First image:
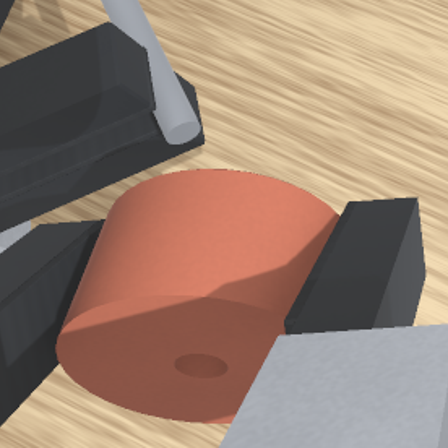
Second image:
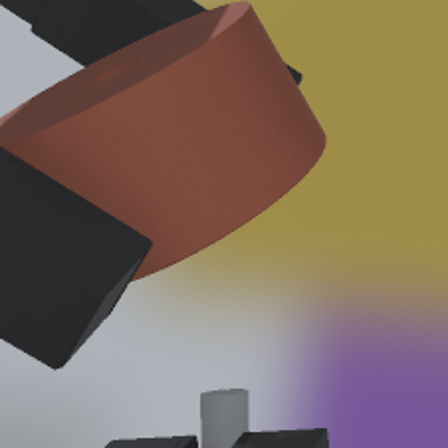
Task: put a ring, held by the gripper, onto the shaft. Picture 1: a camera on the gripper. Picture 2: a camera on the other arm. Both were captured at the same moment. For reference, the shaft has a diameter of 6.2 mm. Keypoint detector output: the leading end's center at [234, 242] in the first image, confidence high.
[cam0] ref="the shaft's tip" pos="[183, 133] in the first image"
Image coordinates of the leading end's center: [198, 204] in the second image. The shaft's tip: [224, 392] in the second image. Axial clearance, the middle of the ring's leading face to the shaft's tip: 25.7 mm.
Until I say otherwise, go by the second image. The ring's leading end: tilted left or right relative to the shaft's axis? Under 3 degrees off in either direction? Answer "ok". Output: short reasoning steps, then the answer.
Leading end at [198, 204]
20 mm back along its center line: [116, 77]
If it were straight, that would be at [195, 60]
The difference has a component of 78.0 px left
At about 8.04 px/mm, that's 78.0 / 8.04 = 9.7 mm
Its tail end leans asin(9.7 / 20) = 29° that way, so its leading end points right
Answer: right

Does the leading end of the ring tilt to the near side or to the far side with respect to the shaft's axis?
far side

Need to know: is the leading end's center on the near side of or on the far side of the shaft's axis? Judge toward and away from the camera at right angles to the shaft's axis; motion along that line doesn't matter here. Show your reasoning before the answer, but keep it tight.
The second image: leading end at [198, 204], shaft at [224, 392]
The first image: leading end at [234, 242], shaft at [183, 133]
Let g be the gap along the axis, d the offset away from the second image's camera, and s the offset to the right in the second image
s ≈ -2.7 mm
In the second image it looks 25.7 mm out along the axis: 0.99 g + 0.13 d = 25.7
In the first image it looks -0.3 mm across the axis (right is positive): 0.78 d + 0.63 s = -0.3
Solving: g = 25.7 mm, d = 1.8 mm
Answer: far side
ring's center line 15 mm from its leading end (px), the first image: [211, 328]
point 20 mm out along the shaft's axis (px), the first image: [226, 221]
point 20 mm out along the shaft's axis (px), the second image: [220, 244]
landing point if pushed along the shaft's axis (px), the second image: [203, 392]
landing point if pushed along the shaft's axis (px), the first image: [177, 125]
